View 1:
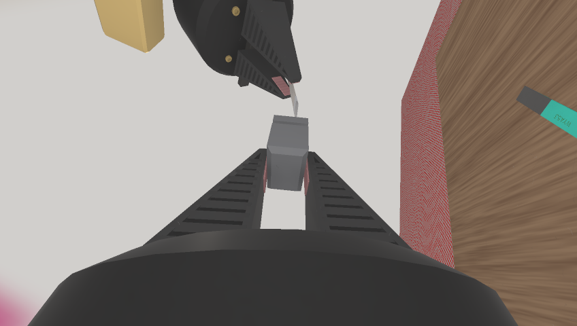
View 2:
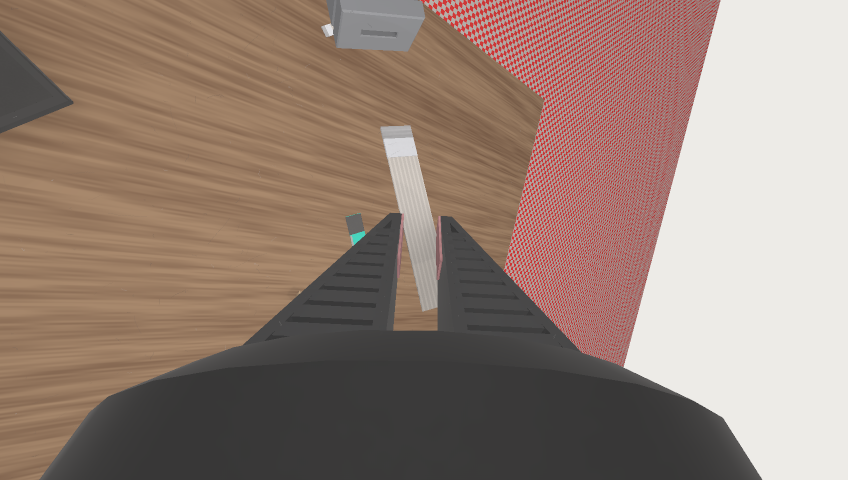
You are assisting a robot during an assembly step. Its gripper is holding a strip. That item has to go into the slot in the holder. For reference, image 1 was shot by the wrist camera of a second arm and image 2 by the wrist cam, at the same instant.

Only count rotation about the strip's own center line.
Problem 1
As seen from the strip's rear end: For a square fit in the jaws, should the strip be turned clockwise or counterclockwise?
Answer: counterclockwise
